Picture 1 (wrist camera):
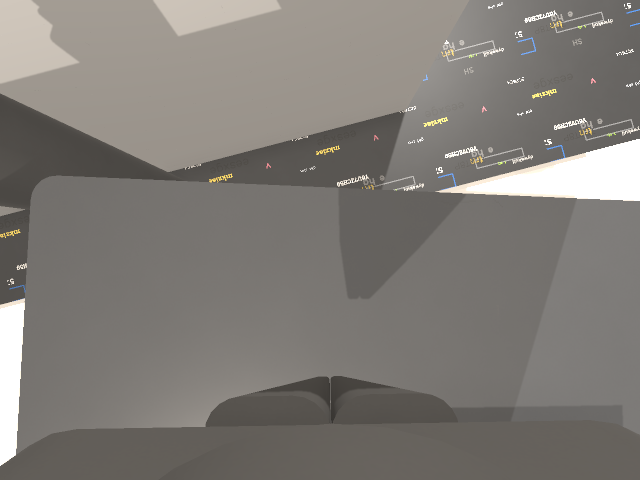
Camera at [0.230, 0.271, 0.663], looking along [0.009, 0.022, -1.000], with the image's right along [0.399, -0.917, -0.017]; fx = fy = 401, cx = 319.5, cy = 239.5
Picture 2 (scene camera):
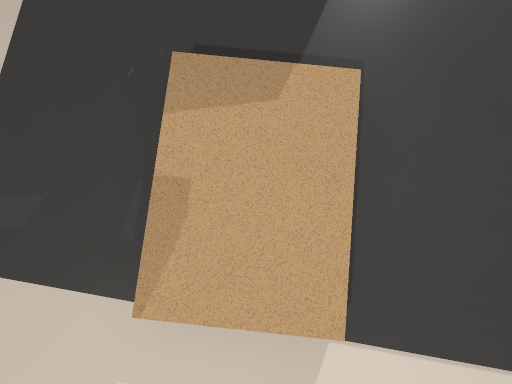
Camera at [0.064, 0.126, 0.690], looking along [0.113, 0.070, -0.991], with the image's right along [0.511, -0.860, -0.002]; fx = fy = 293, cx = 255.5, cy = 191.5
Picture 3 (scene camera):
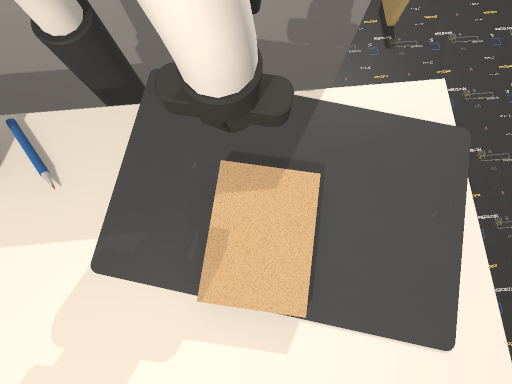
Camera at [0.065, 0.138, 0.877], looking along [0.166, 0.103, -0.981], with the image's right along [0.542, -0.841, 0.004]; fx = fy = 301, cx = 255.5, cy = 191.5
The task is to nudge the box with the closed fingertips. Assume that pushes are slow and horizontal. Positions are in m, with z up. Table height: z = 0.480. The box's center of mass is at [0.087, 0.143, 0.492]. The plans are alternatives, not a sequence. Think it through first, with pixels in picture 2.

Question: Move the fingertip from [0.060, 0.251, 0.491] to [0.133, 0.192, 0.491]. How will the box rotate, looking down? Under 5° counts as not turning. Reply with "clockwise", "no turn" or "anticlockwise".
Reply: Center of mass: [253, 189]
Path: [100, 144] to [227, 100]
Looking along the push, its line passes 0.067 m left of the center of mass.
Pushing on the left turns it clockwise.
Answer: clockwise

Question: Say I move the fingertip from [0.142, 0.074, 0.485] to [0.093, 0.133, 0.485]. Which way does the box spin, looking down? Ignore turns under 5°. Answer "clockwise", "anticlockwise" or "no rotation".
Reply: Center of mass: [253, 189]
Path: [376, 173] to [269, 190]
Looking along the push, its line passes 0.002 m left of the center of mass.
That leaves almost no lever to turn it.
Answer: no rotation

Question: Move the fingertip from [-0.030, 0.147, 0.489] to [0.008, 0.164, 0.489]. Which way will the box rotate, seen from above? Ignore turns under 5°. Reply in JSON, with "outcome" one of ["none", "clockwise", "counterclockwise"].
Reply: Center of mass: [253, 189]
Path: [155, 340] to [165, 274]
Looking along the push, its line passes 0.052 m left of the center of mass.
Pushing on the left turns it clockwise.
Answer: {"outcome": "clockwise"}

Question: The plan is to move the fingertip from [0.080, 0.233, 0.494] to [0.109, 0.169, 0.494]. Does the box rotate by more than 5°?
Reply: Center of mass: [253, 189]
Path: [135, 131] to [236, 141]
Looking along the push, its line passes 0.031 m left of the center of mass.
Pushing on the left turns it clockwise.
Answer: Yes
